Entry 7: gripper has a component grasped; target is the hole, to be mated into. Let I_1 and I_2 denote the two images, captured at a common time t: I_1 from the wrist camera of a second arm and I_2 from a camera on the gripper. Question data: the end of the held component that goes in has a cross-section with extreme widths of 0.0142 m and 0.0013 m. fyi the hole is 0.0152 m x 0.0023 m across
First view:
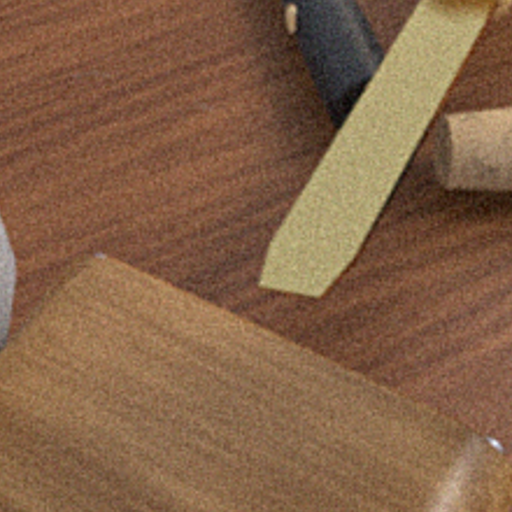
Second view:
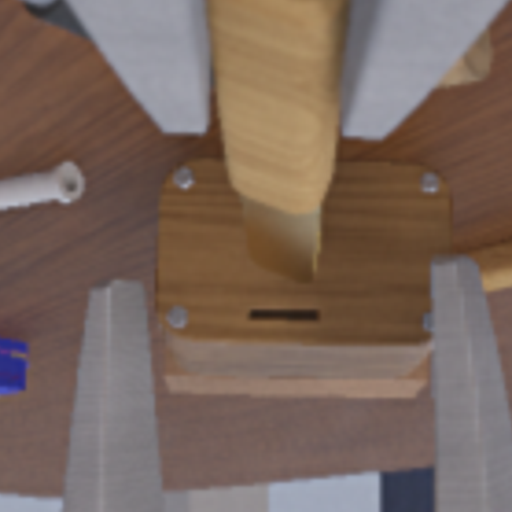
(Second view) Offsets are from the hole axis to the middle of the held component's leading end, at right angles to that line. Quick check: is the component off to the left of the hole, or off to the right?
It's off to the left.
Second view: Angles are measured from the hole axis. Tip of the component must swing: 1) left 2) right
1
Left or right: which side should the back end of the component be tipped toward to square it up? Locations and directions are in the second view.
Right
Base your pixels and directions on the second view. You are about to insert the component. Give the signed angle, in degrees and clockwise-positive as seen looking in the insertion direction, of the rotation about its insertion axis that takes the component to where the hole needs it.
-21°
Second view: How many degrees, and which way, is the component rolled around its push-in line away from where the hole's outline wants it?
21° clockwise.
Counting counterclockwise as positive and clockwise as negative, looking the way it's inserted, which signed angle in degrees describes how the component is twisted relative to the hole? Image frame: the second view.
-21°
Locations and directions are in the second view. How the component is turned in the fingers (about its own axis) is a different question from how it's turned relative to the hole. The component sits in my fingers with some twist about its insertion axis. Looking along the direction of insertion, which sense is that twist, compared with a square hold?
Clockwise
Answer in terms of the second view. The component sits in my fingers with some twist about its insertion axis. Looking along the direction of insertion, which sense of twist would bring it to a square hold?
Counterclockwise
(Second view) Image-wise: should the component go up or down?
Down
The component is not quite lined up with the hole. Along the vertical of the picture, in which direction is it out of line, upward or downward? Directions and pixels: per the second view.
Upward
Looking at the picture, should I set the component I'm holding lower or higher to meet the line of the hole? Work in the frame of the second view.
lower
